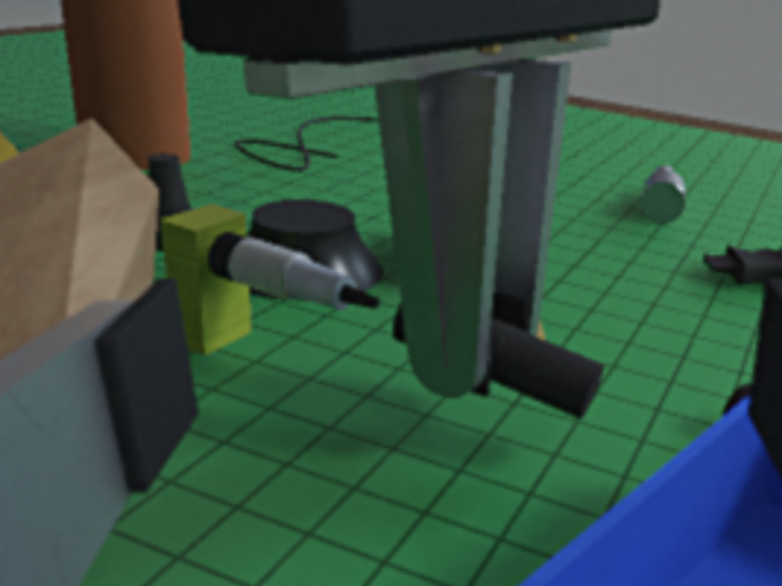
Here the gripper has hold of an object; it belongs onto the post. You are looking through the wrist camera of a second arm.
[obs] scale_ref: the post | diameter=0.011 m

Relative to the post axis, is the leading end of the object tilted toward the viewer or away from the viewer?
Toward

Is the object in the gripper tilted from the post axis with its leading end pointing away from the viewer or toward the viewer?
Toward

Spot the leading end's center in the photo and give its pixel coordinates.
x=406, y=313

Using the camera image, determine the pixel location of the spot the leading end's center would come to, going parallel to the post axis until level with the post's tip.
x=377, y=304

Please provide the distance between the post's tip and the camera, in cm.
22.9 cm

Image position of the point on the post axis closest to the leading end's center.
x=404, y=312

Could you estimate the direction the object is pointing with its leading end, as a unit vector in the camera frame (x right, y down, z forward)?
[-0.90, -0.37, 0.24]

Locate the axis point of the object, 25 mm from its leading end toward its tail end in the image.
x=489, y=349

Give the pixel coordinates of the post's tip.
x=376, y=303

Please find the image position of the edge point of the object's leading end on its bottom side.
x=395, y=340
